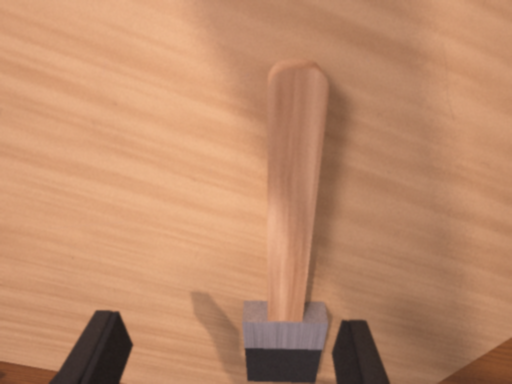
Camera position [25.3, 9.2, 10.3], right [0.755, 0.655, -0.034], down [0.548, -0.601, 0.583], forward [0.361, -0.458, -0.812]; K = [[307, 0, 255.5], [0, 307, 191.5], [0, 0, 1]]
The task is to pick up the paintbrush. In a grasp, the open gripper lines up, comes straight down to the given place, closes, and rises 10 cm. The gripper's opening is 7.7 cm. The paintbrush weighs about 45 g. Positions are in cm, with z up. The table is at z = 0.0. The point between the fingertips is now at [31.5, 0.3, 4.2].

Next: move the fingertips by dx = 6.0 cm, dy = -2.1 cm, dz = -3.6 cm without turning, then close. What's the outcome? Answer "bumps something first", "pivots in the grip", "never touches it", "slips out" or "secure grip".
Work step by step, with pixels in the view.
Open fingertips: [229, 324] and [366, 330]
Their height above the table: 0.6 cm
Way in: clear.
The fingers overlap it by 0.7 cm from their tips.
Width at the pads: 4.5 cm
Once gripped, the pads press on it about 5° from head-on.
Weight: about 45 g
Center of mass: [284, 303], 2.4 cm horizontally from the middle of where it's gripped
The pads can hold that.
Answer: secure grip
